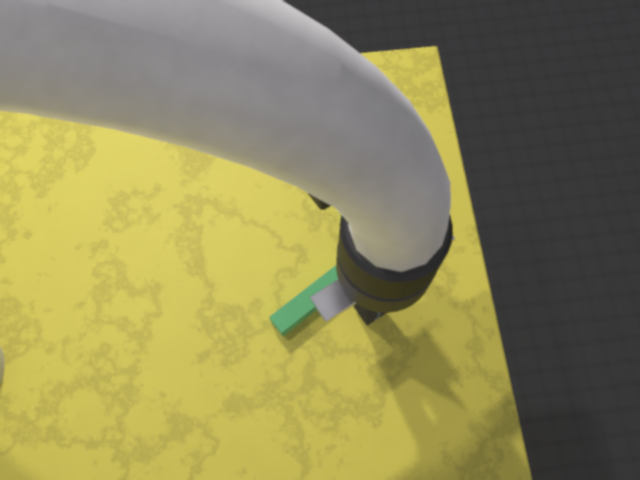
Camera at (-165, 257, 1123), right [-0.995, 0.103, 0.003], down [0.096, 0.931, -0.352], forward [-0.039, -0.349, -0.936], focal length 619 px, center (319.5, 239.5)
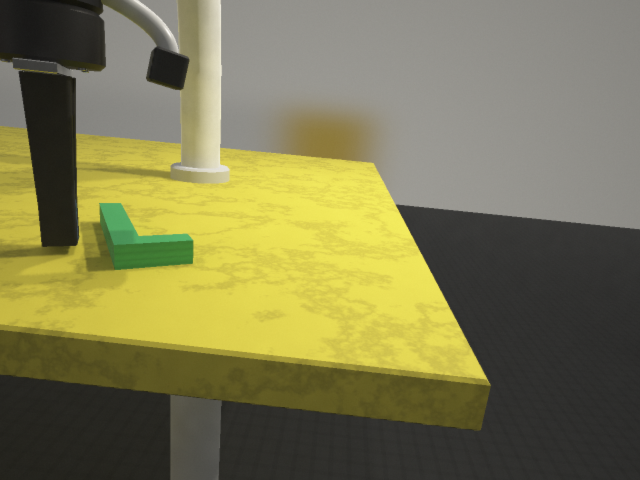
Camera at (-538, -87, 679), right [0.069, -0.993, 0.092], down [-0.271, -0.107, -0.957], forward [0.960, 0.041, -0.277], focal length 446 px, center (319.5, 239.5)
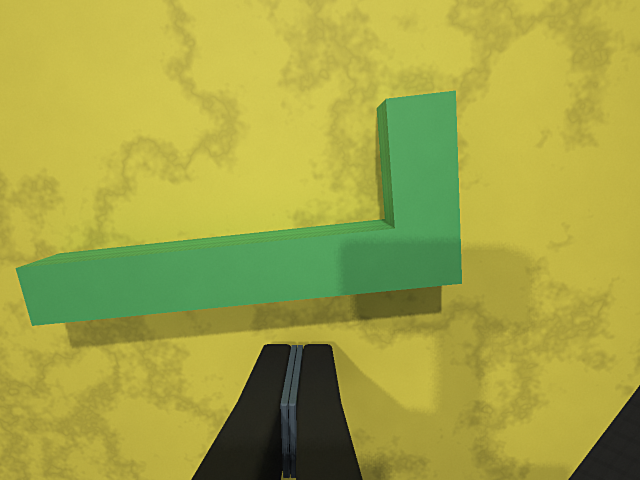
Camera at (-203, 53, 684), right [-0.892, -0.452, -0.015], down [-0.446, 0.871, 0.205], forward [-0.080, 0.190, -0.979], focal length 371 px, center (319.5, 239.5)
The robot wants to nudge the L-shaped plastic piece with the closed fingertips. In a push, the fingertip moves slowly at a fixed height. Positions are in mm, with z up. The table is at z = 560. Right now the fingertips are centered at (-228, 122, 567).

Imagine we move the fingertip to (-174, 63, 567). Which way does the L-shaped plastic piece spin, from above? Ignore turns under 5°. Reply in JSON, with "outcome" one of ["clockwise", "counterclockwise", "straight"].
{"outcome": "clockwise"}
